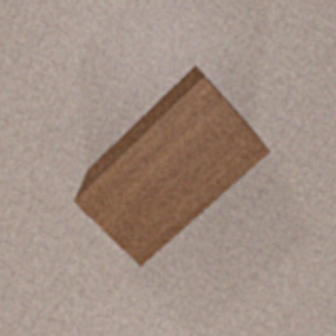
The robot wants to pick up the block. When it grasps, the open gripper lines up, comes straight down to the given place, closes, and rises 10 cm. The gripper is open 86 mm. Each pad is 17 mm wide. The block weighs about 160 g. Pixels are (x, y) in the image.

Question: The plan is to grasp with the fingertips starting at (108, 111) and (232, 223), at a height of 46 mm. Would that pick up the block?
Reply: Yes
